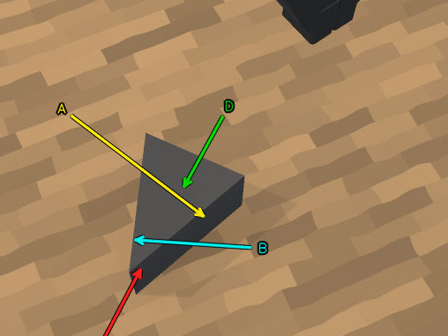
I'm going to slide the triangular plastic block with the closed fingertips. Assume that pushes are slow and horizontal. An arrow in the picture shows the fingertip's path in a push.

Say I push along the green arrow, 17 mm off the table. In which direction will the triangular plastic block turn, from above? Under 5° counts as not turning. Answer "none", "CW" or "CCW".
none
